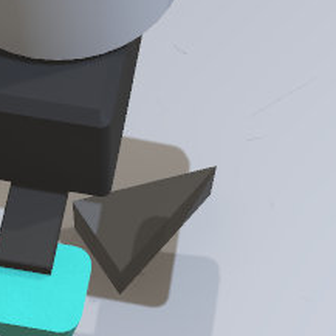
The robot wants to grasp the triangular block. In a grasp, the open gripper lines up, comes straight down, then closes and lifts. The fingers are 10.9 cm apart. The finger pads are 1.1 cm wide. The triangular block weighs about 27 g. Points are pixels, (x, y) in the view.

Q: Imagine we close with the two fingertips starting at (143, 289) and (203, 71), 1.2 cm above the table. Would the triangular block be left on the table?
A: No
